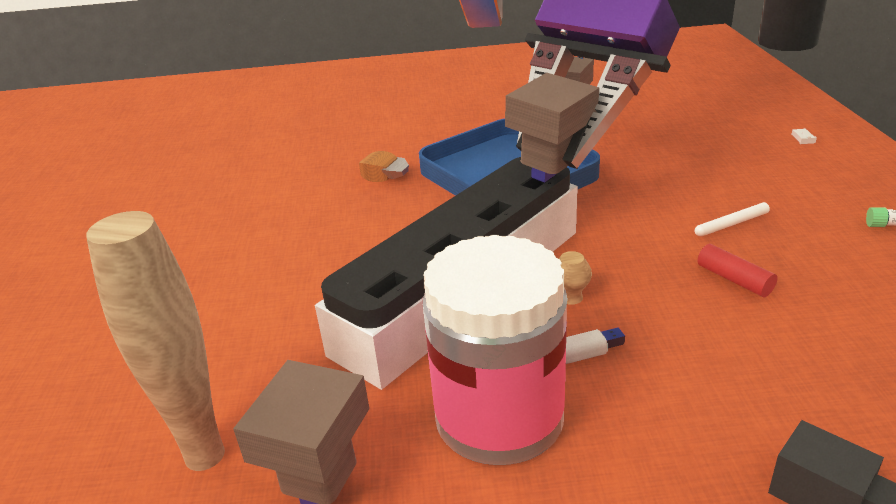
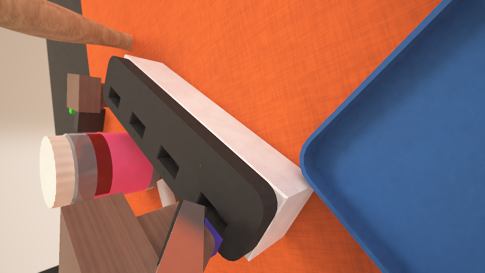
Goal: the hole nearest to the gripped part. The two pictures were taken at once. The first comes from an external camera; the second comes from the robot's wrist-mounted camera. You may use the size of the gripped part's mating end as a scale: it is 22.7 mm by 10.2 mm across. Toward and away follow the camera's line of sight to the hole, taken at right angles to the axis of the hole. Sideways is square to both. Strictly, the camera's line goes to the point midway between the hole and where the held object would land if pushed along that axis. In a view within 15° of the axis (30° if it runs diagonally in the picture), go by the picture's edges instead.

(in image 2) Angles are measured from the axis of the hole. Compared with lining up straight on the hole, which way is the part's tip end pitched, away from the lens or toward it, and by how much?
Toward the lens, 3.8°
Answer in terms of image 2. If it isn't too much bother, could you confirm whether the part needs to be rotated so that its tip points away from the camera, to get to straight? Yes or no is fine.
Yes
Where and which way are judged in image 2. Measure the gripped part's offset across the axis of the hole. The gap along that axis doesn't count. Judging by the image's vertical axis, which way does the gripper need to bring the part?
Up
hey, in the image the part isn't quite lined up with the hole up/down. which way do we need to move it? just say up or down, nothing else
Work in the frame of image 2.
up
